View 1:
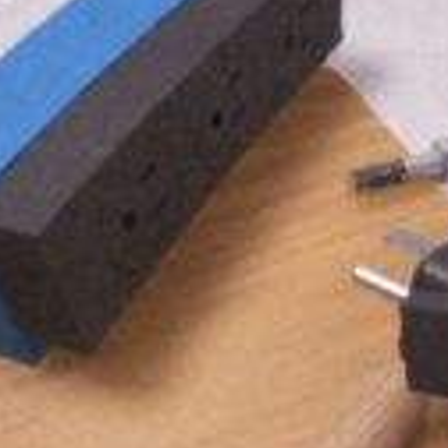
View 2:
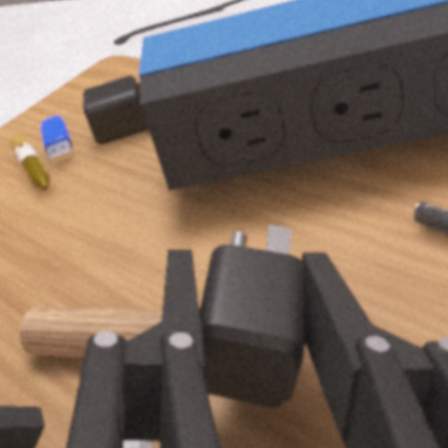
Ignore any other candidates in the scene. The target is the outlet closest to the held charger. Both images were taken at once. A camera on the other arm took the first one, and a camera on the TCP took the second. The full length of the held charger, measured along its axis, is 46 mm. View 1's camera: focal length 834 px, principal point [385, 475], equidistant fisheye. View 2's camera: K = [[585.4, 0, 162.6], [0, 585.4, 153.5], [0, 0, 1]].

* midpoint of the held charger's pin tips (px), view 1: [371, 264]
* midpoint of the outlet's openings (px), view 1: [141, 204]
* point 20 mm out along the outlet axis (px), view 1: [209, 220]
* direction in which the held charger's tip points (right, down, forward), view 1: [-0.83, -0.48, 0.28]
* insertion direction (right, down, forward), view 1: [-0.93, -0.32, 0.19]
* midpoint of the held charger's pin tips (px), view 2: [259, 239]
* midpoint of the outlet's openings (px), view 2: [240, 130]
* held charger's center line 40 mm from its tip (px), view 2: [245, 353]
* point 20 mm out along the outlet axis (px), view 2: [245, 159]
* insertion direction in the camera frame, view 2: [0.02, -0.56, 0.83]
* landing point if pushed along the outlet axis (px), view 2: [240, 131]
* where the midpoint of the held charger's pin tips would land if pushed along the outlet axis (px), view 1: [142, 206]
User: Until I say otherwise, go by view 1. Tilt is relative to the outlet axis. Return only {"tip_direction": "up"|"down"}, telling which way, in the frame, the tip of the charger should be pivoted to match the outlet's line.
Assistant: {"tip_direction": "down"}
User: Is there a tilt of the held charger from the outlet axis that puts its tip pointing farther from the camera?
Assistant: yes
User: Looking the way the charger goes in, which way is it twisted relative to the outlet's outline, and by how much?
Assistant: Clockwise, 17.2°
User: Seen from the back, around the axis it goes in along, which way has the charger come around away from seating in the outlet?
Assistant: Clockwise
